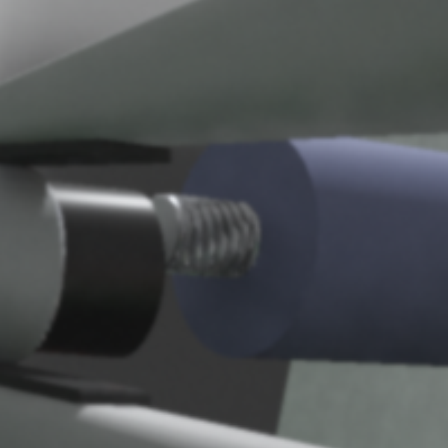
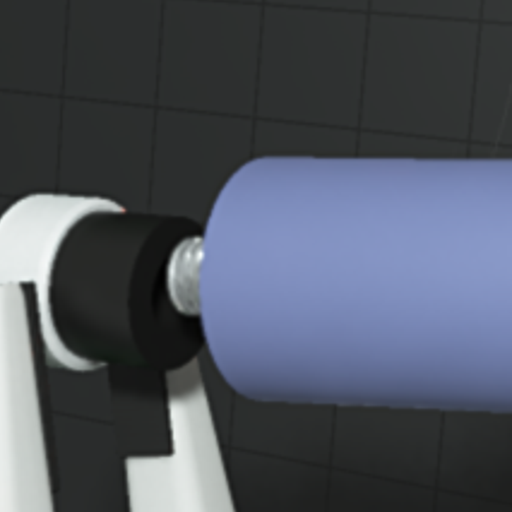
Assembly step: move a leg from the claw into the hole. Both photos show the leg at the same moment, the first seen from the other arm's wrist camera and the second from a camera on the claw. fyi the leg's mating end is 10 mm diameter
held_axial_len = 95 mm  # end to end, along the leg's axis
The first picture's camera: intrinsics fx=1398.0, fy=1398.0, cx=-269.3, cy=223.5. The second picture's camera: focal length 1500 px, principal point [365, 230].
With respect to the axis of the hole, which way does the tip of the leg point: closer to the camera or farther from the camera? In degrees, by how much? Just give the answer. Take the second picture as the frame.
0 degrees
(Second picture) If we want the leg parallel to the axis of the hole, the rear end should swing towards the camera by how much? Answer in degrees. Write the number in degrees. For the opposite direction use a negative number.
0
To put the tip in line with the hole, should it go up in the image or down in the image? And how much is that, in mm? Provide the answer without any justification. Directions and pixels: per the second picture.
2.4 mm down
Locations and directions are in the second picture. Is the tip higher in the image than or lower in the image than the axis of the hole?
Higher
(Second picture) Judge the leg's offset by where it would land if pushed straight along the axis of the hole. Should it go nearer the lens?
No
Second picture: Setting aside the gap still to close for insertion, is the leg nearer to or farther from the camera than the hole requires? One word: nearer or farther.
nearer
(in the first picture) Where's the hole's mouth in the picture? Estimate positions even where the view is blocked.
[121, 274]
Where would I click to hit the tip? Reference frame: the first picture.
[156, 232]
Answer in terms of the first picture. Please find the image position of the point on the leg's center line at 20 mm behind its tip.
[293, 246]
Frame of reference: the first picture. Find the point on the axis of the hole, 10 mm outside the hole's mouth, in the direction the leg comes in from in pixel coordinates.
[196, 280]
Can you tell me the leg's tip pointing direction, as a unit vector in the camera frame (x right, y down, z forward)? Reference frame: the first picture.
[-0.96, -0.09, -0.27]
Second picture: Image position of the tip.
[189, 276]
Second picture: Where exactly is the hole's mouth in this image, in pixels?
[175, 293]
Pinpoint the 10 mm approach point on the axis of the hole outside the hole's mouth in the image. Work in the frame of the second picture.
[239, 300]
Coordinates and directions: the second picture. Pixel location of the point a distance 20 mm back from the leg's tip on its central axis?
[326, 280]
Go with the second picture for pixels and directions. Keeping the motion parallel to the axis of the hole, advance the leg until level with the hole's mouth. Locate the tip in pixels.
[151, 272]
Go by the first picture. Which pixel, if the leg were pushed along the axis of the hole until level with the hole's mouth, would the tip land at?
[112, 228]
